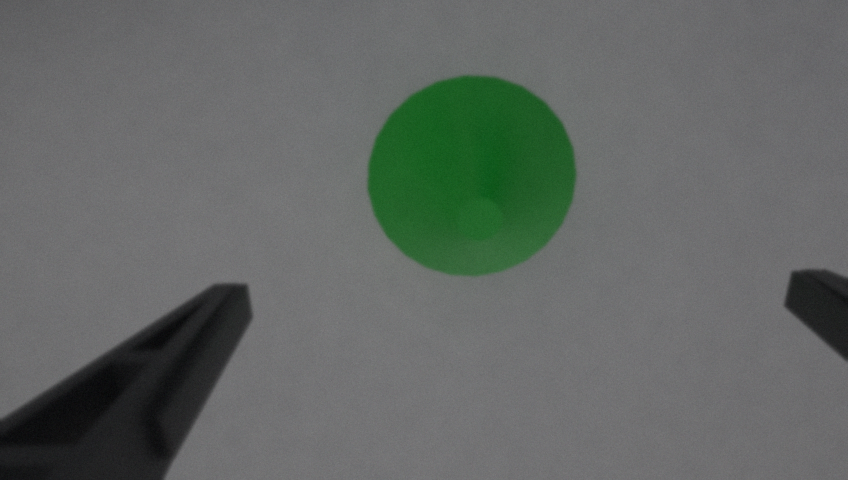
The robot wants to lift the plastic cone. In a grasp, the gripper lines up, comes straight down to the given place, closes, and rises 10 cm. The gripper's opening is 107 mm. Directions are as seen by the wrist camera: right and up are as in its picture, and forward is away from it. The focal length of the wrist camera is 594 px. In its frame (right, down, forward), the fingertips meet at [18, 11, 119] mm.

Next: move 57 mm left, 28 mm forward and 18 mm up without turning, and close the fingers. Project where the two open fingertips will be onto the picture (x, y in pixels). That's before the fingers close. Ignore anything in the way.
[55, 218] and [484, 207]

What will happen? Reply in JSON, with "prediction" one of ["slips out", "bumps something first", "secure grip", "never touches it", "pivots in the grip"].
{"prediction": "bumps something first"}

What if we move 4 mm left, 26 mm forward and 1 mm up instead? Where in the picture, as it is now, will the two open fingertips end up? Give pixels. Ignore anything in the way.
[265, 287] and [703, 276]

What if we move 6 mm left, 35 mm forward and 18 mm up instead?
[266, 216] and [679, 205]

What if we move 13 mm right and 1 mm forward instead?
[314, 299] and [845, 287]
